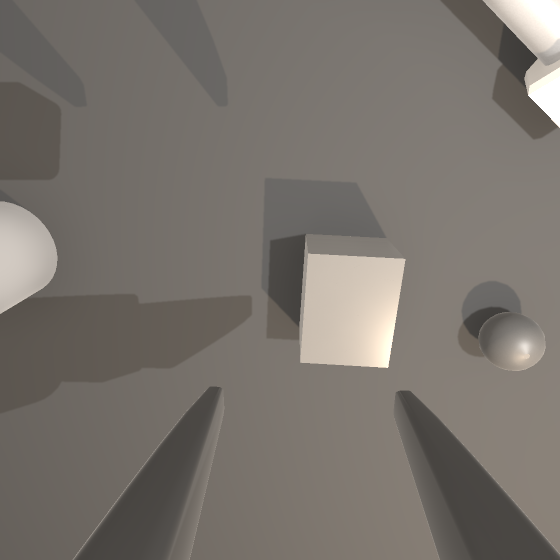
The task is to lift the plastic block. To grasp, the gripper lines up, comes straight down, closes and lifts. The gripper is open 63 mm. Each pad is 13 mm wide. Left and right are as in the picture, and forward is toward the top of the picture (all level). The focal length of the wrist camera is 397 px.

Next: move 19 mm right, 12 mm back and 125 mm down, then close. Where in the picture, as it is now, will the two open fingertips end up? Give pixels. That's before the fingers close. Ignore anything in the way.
(283, 299) and (377, 300)

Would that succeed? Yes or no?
No
